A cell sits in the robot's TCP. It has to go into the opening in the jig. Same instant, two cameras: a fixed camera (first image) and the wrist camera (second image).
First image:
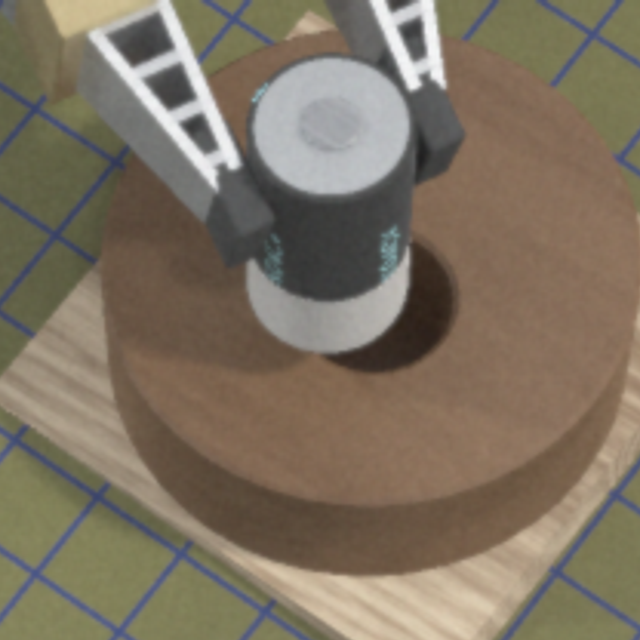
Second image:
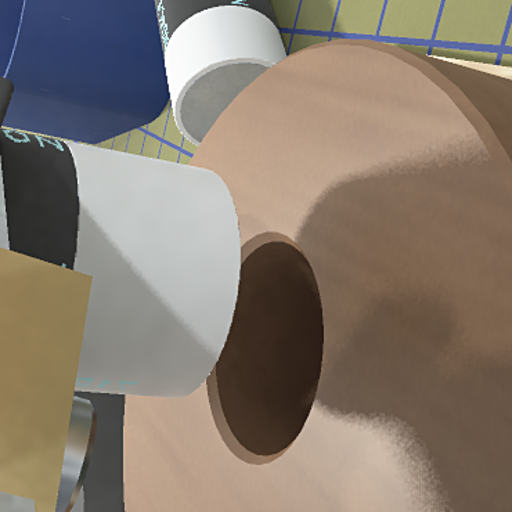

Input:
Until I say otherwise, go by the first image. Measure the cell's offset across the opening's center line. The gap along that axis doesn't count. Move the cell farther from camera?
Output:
Yes
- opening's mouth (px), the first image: (373, 298)
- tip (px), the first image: (327, 282)
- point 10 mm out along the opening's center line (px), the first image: (374, 268)
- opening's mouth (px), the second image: (258, 345)
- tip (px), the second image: (187, 281)
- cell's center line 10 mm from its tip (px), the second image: (105, 270)
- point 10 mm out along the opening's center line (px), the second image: (186, 338)
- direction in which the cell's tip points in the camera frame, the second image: [0.89, 0.17, 0.43]
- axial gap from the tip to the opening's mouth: 13.5 mm
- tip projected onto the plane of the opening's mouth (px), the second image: (288, 294)
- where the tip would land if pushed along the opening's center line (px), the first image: (326, 321)
